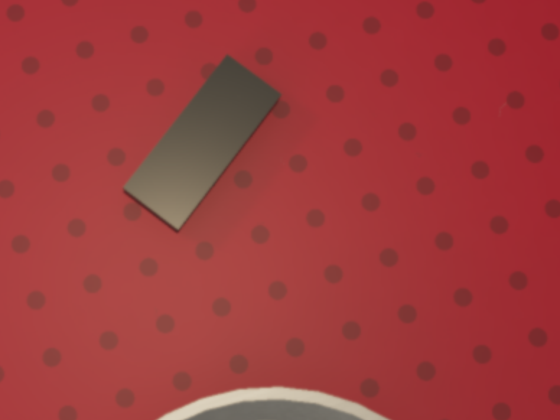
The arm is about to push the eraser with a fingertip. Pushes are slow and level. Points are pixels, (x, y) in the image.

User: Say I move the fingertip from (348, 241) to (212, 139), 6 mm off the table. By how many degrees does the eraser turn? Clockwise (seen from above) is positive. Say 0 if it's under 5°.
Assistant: -23
